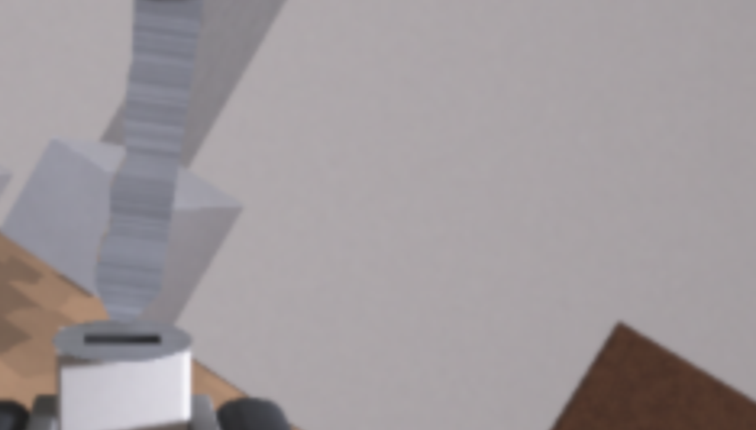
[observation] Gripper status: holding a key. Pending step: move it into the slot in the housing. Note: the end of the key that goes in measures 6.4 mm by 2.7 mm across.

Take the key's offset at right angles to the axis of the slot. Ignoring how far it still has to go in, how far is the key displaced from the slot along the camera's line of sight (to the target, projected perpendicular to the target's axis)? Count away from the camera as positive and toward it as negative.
+4 mm
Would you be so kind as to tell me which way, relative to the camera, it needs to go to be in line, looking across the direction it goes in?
Toward the camera
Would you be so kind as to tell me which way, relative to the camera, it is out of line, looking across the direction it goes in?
Away from the camera
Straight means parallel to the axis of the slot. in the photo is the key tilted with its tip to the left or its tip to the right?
left
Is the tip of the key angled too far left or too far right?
Too far left
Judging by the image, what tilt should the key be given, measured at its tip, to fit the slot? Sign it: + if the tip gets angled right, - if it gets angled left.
8°
